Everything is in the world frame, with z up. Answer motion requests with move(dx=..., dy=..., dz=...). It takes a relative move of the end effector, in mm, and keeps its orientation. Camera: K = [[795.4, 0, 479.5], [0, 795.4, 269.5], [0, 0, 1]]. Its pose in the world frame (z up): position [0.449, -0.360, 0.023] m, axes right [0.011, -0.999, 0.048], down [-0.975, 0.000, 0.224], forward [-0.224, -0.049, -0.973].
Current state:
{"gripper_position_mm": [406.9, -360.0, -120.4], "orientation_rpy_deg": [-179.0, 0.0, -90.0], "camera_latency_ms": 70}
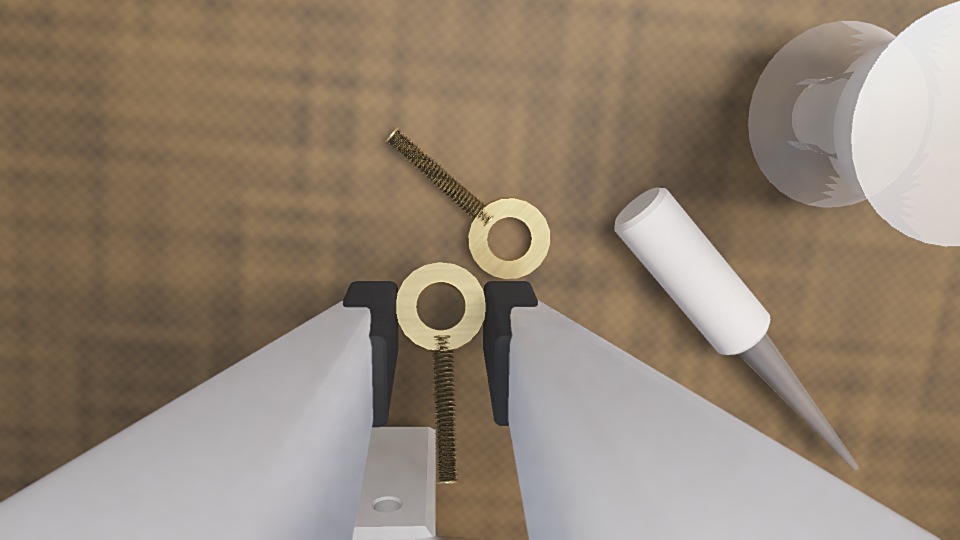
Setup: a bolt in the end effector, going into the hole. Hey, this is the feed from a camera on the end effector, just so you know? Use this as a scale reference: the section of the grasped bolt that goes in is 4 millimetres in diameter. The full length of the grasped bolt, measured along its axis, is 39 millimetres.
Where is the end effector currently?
[406.9, -360.0, -120.4]
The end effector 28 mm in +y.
move(dx=0.0, dy=28.0, dz=0.0)
